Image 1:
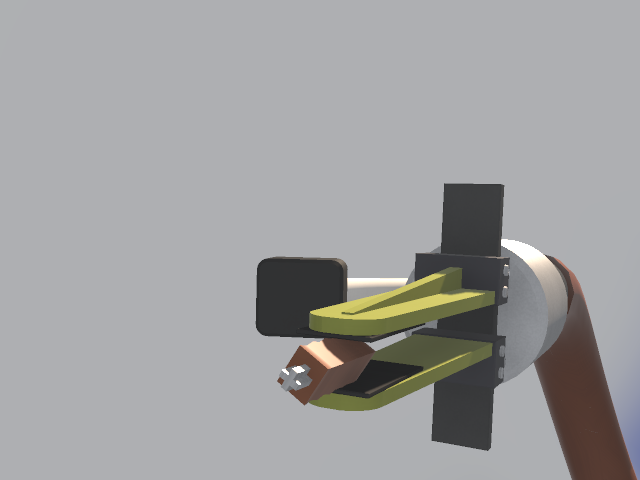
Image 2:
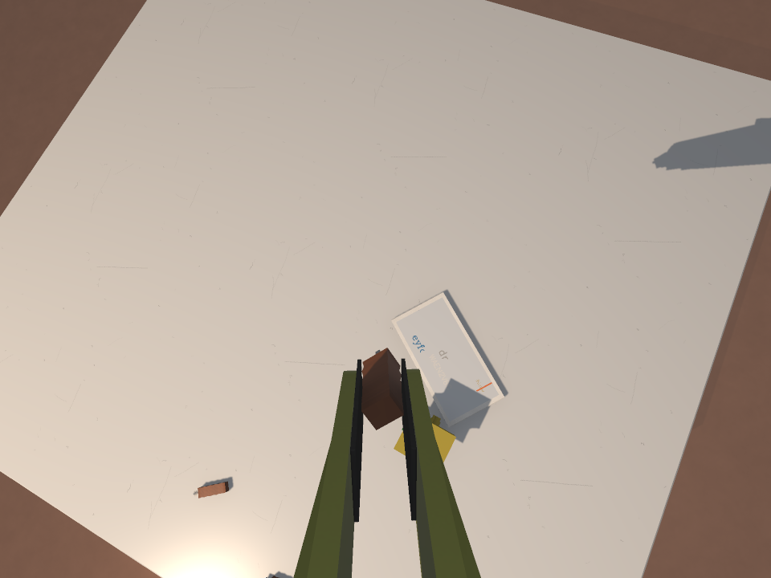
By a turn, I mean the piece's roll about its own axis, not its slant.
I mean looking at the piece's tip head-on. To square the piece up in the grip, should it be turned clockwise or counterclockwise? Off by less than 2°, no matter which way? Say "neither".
Counterclockwise
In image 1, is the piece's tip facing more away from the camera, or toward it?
Toward
